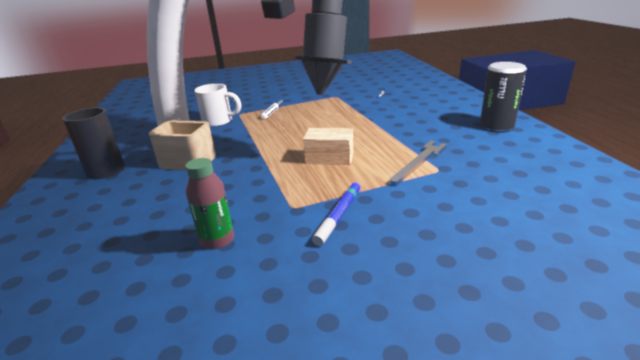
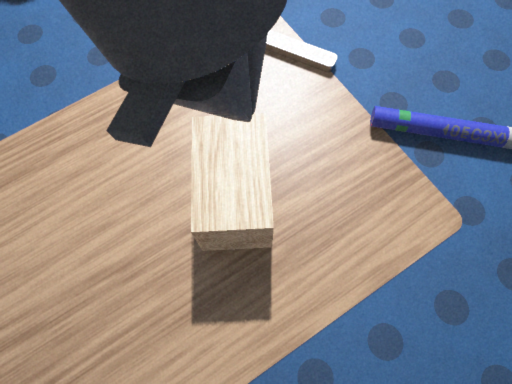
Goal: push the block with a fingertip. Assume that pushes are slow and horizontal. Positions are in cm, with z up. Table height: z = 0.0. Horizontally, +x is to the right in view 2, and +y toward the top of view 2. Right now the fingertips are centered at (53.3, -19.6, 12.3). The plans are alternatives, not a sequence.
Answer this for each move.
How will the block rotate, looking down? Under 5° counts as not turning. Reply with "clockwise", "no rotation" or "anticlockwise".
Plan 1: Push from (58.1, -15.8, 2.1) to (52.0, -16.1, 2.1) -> anticlockwise
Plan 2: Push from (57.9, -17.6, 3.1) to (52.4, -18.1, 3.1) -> anticlockwise
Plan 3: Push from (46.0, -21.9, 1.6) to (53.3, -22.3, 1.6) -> anticlockwise
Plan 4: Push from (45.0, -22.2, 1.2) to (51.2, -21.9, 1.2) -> anticlockwise
